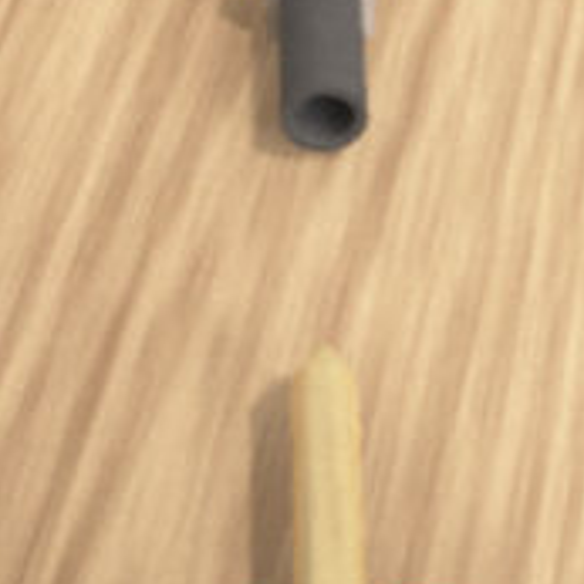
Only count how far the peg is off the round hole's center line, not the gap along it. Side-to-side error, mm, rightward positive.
-1 mm
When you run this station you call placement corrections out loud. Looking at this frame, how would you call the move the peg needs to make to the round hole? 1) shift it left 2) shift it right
2
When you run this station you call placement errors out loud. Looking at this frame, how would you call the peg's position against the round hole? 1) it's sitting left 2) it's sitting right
1
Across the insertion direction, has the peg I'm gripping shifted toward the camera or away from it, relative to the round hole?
It has shifted toward the camera.
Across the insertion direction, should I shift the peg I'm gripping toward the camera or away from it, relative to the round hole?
I should shift it away from the camera.
